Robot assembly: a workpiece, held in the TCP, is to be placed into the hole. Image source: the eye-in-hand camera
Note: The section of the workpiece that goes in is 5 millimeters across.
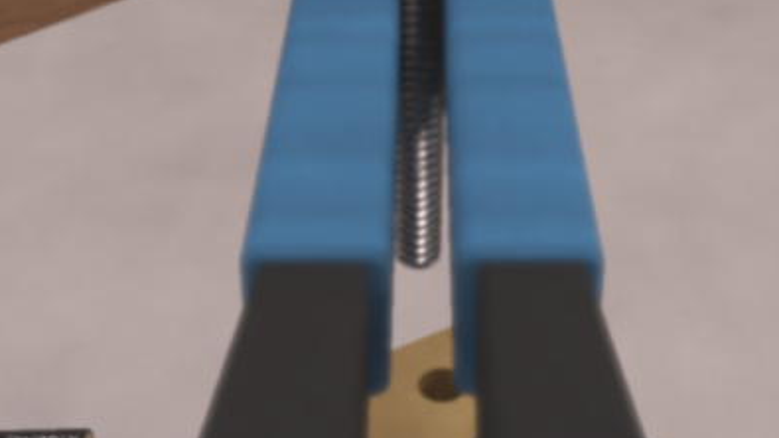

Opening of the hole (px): [442, 385]
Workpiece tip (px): [418, 256]
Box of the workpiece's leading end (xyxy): [395, 242, 441, 271]
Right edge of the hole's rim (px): [467, 385]
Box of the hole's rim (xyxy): [417, 368, 467, 402]
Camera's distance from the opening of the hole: 14.7 cm
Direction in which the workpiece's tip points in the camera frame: [-0.02, 0.90, 0.44]
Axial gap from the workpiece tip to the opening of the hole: 16.9 mm
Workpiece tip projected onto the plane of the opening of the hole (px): [418, 383]
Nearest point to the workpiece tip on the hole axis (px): [443, 257]
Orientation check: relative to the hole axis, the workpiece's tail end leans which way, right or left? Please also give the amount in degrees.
0.9° right
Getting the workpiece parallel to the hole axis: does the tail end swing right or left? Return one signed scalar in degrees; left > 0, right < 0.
0.9
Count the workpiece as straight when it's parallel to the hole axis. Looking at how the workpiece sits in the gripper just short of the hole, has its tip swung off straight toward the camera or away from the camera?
Its tip has swung 2.4° away from the camera.
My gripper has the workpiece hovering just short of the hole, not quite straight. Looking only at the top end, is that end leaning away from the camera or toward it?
Toward the camera.
